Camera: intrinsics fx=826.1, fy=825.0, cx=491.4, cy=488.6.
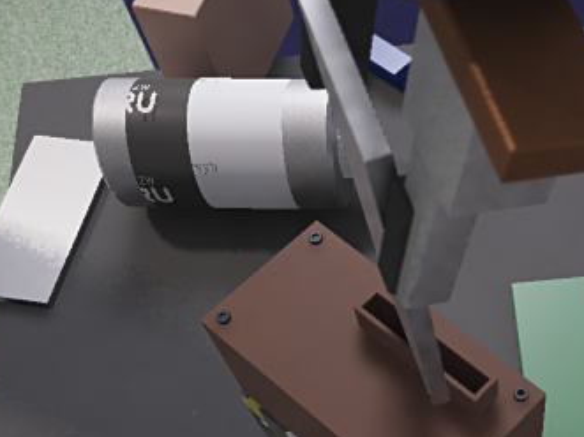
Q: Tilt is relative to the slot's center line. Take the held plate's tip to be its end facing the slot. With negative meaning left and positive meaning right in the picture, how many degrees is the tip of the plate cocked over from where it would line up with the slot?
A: 3°
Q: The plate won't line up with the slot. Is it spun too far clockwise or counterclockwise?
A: It's spun 28° too far clockwise.
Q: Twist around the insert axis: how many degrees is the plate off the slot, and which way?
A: 28°, clockwise
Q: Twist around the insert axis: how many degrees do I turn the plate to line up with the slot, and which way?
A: 28°, counterclockwise
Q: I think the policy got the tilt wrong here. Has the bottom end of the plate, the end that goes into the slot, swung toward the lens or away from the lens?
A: away
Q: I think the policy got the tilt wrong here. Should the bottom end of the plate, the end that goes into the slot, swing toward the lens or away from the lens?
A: toward
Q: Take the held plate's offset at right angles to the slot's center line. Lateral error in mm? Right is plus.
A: -2.0 mm
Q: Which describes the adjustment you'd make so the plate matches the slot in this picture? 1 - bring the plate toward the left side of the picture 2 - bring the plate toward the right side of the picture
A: 2
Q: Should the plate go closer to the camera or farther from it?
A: Farther
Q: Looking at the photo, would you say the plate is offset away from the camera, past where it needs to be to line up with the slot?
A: No
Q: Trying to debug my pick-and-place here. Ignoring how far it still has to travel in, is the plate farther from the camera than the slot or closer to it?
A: Closer
